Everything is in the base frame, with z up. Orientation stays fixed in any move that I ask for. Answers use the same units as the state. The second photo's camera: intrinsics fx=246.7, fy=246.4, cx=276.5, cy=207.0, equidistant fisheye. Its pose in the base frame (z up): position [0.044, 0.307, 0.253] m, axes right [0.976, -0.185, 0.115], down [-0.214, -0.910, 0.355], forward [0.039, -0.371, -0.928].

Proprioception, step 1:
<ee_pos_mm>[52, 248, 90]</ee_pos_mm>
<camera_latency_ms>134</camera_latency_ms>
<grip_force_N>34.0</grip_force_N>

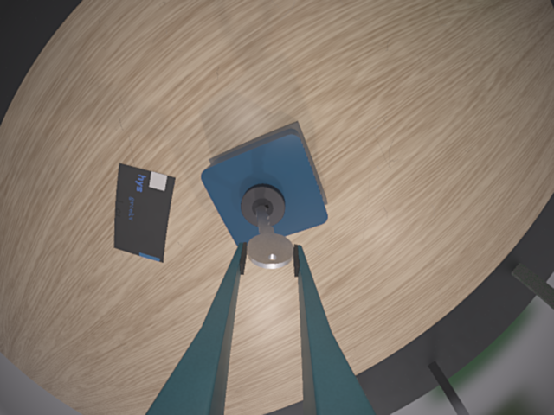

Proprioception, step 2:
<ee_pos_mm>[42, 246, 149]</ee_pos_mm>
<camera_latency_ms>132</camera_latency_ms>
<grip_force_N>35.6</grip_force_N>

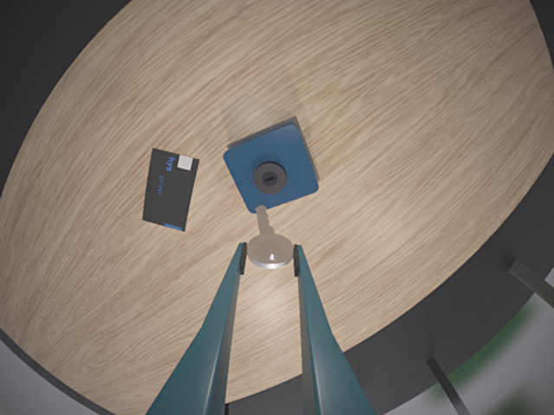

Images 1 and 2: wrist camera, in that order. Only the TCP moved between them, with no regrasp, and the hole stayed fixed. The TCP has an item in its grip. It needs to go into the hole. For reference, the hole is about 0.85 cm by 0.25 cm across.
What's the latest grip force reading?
35.6 N
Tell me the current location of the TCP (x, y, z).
[42, 246, 149]
